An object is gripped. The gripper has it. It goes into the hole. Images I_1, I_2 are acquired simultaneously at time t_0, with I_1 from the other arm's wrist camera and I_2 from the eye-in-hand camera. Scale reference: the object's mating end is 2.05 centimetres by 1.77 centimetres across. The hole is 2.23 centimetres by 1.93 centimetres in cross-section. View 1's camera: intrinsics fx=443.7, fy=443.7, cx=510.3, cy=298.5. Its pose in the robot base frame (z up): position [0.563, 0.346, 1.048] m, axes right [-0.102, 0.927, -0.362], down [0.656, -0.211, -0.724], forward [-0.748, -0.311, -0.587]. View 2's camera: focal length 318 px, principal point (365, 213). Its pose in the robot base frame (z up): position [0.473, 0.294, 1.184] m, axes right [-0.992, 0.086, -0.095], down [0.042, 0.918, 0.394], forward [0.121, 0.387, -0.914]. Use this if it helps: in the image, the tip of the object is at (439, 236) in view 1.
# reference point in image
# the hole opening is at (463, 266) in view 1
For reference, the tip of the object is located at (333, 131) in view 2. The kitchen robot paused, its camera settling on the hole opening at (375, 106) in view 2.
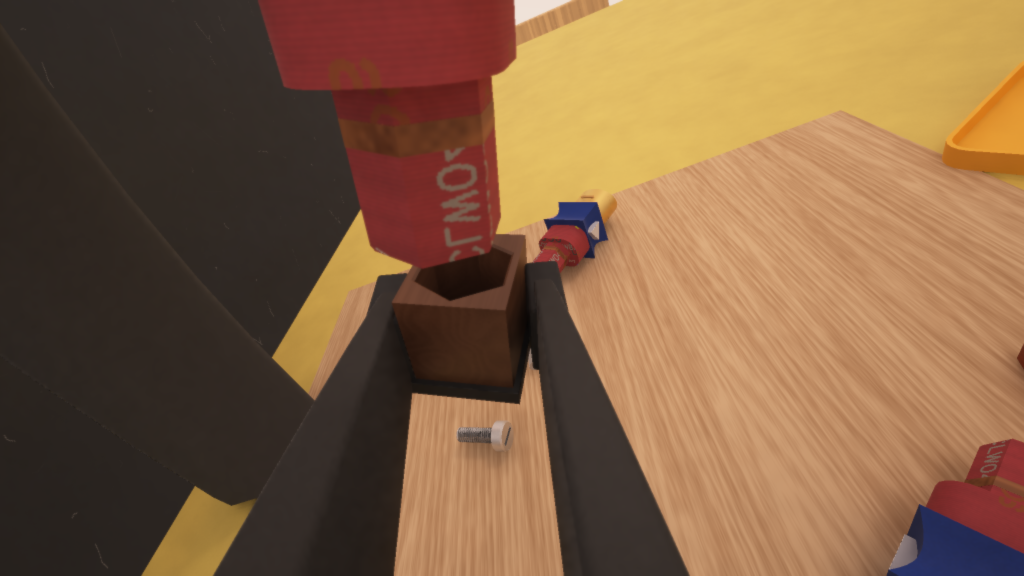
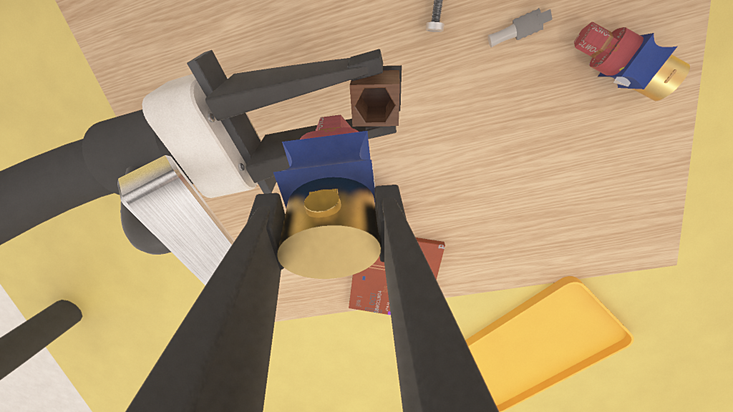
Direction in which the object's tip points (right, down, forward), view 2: [-0.06, -0.64, 0.76]
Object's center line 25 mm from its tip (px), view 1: (411, 49)
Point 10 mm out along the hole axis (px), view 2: (374, 113)
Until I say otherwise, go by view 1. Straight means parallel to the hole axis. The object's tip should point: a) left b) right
b
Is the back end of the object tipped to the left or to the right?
right
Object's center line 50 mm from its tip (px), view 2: (331, 187)
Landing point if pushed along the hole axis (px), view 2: (338, 114)
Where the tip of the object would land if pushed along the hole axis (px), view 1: (459, 334)
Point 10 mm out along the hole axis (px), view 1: (457, 226)
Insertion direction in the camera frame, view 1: [0.07, 0.75, 0.65]
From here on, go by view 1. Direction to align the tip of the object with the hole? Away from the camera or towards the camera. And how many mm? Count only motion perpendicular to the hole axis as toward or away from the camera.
Away, 20.8 mm
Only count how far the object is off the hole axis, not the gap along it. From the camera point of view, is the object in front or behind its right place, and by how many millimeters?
In front, 20.8 mm
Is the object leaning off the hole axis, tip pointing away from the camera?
No
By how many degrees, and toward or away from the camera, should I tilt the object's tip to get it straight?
7 degrees, away from the camera.
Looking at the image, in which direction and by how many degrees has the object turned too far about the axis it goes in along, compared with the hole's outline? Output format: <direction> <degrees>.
counterclockwise 4
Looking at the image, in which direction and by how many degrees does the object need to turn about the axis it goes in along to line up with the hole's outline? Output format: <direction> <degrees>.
clockwise 4
